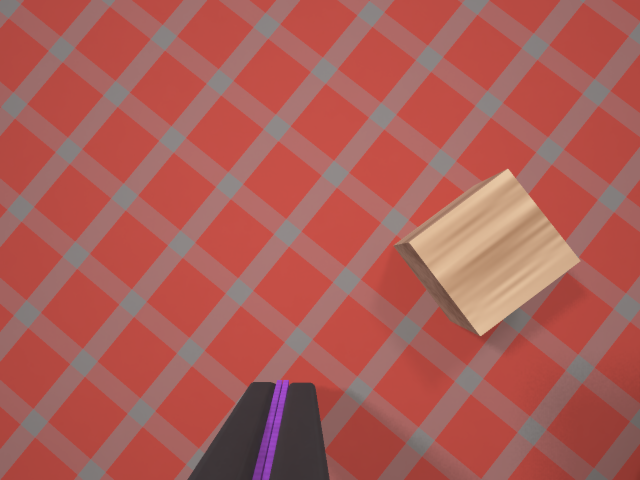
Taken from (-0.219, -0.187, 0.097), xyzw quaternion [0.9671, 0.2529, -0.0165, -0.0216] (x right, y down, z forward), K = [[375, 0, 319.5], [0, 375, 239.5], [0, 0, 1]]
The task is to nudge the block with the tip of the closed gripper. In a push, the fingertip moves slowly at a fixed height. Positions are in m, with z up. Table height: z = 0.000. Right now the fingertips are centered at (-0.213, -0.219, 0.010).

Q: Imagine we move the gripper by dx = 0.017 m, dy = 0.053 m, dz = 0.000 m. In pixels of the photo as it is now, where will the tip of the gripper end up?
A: (459, 232)

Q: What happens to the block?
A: It slides, and turns clockwise by about 30° (seen from above).

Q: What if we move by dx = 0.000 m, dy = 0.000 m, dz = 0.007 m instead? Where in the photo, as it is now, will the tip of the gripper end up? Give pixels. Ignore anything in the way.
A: (279, 410)
